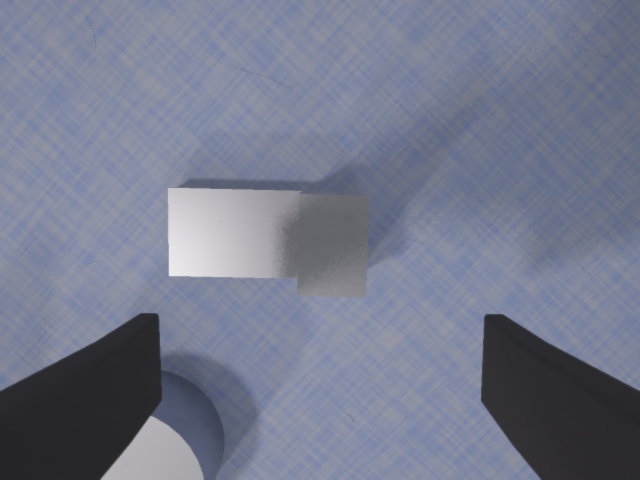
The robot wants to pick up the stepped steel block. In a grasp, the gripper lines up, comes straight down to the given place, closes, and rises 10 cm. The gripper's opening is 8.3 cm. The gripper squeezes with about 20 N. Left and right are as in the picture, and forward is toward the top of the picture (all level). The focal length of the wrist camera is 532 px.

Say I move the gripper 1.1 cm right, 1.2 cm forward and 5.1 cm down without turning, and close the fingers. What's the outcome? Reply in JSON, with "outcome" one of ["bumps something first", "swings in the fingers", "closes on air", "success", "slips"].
{"outcome": "success"}
